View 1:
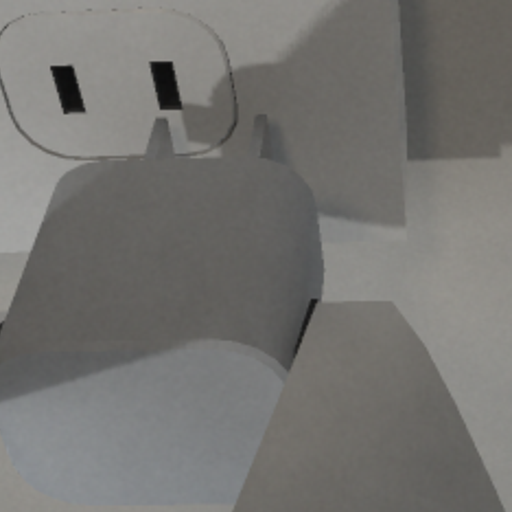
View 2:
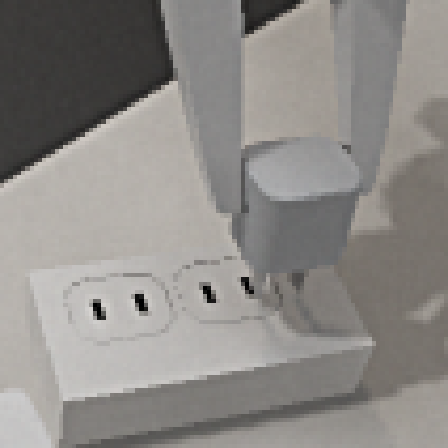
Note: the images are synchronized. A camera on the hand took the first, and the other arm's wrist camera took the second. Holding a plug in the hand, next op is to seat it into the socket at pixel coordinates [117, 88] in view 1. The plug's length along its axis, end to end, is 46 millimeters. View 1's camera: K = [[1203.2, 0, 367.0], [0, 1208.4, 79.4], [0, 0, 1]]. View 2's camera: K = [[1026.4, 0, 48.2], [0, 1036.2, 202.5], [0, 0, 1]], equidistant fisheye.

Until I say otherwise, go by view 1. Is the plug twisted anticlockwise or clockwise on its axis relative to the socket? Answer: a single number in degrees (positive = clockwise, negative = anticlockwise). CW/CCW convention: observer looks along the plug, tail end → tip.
0.0
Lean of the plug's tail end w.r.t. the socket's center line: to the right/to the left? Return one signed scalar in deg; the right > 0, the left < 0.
-1.2
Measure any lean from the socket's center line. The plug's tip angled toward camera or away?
away
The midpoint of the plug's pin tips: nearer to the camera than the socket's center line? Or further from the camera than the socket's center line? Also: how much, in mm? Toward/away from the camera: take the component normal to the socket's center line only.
further, 0.7 mm
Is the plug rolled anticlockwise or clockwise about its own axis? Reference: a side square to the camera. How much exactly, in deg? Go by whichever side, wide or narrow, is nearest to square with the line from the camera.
anticlockwise, 18.2°
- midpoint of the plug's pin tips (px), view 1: (215, 134)
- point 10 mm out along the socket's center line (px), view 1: (101, 139)
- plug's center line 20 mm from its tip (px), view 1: (190, 243)
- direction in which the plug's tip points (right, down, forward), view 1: [0.04, -0.59, 0.81]
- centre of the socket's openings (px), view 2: (228, 289)
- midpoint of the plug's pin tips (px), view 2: (275, 289)
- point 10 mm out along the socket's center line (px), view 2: (233, 266)
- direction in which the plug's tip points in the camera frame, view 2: [-0.02, 0.75, 0.66]
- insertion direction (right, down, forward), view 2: [-0.03, 0.73, 0.68]
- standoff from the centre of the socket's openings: 3.4 mm
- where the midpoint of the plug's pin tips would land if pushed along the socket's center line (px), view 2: (272, 296)
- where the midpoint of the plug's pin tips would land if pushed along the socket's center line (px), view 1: (218, 116)
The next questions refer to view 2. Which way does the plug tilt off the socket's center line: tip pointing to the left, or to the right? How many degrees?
right, 1.5°
